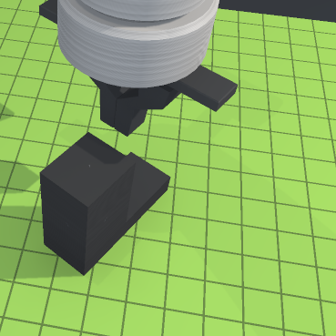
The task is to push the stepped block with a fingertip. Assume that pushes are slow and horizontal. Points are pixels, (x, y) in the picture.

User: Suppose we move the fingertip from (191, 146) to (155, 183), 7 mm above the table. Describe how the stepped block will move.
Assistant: It slides along with almost no turn.
